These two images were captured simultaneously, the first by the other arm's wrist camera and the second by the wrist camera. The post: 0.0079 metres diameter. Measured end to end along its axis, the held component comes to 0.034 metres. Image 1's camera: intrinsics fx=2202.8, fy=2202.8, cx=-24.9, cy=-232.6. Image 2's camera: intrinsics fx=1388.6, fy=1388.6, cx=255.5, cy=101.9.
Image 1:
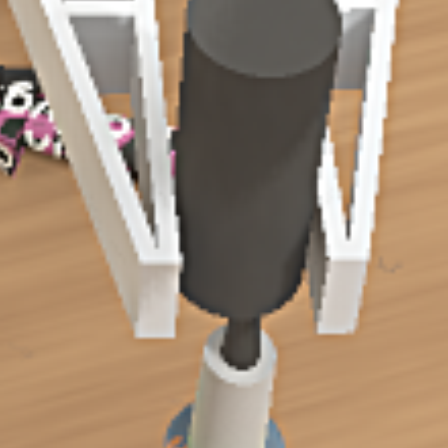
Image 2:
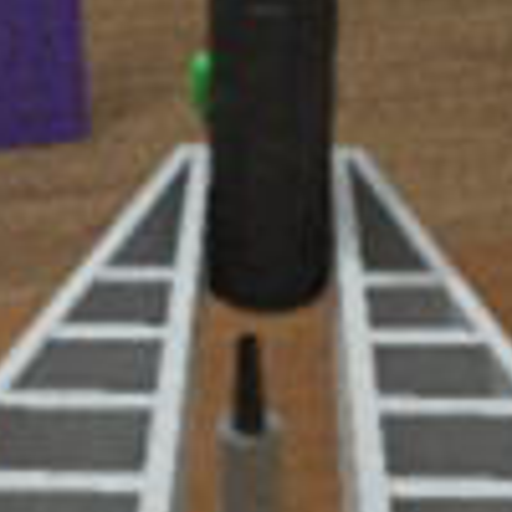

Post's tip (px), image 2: (247, 338)
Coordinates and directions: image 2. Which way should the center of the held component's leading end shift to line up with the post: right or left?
Left
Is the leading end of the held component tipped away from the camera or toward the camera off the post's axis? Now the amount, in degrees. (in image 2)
Toward, 1°
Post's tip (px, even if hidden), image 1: (250, 286)
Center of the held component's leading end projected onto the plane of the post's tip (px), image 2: (268, 331)
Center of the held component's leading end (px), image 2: (268, 284)
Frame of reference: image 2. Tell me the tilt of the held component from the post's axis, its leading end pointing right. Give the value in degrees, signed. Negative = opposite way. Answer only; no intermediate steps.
-1
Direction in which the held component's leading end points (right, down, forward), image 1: [0.01, 0.74, 0.67]
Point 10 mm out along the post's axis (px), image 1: (260, 221)
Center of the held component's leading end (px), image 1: (234, 262)
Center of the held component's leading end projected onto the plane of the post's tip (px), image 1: (229, 298)
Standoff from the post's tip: 5.7 mm
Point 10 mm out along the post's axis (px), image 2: (246, 255)
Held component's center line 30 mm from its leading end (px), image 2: (271, 14)
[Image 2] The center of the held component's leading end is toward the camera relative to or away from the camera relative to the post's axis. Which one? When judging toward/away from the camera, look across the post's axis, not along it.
Away
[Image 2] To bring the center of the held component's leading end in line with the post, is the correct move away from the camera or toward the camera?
Toward
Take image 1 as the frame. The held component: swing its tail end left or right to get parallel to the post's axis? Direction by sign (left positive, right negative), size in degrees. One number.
-1
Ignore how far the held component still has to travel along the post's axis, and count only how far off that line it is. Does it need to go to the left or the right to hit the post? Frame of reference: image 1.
right
